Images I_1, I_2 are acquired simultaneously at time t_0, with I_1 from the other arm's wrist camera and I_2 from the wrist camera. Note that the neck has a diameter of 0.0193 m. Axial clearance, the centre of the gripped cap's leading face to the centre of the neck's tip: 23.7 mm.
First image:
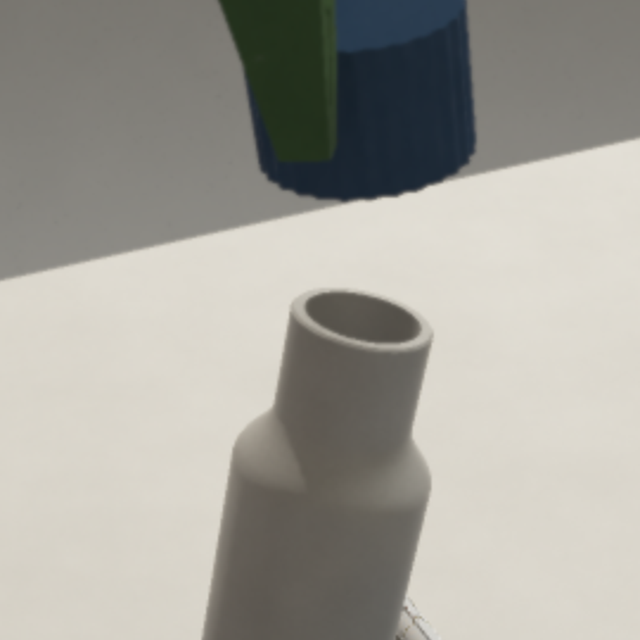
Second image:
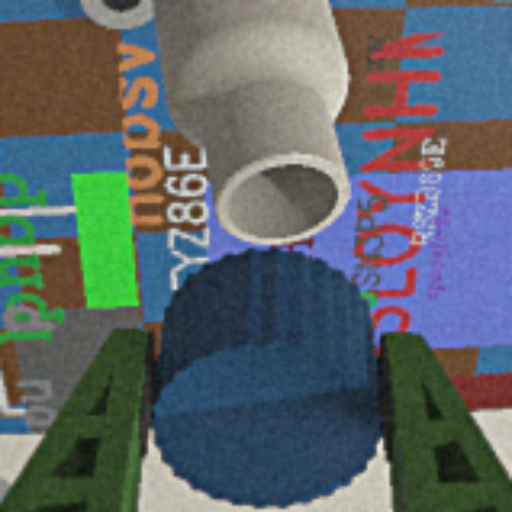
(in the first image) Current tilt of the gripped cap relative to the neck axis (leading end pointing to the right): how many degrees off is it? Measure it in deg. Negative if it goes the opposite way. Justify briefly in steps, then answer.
Leading end at (367, 151)
10 mm back along its center line: (358, 71)
If it were straight, that would be at (383, 69)
The difference has a component of 24.1 px to the left
At about 8.53 px/mm, that's 24.1 / 8.53 = 2.8 mm
Its rear end leans asin(2.8 / 10) = 16° that way, so its leading end points to the right
Final answer: +16

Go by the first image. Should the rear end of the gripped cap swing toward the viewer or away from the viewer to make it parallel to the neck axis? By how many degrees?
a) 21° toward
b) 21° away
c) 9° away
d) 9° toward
c

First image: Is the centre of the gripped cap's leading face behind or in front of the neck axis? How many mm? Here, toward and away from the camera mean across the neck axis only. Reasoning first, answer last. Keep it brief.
The first image: leading end at (367, 151), neck at (363, 317)
The second image: leading end at (268, 333), neck at (282, 202)
Let g be the gap along the axis, d the offset away from the first image's camera, and s the offset to the right in the first image
s ≈ -3.5 mm
In the first image it looks 19.7 mm out along the axis: 0.92 g + 0.38 d = 19.7
In the second image it looks -5.4 mm across the axis (right is positive): 0.99 d - 0.11 s = -5.4
Solving: g = 23.8 mm, d = -5.8 mm
Final answer: In front, 5.8 mm
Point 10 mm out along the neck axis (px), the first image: (377, 246)
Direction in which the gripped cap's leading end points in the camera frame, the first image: [0.04, 0.76, 0.65]
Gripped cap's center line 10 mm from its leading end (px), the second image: (267, 387)
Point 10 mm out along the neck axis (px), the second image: (295, 258)
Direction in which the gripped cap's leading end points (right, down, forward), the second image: [0.01, -0.59, 0.81]
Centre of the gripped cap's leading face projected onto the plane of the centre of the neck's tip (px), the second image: (241, 192)
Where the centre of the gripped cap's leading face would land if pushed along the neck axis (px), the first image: (333, 328)

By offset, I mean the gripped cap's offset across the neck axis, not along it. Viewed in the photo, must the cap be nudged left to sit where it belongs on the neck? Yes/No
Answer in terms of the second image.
No

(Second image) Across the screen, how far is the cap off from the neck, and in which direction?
5.4 mm to the left
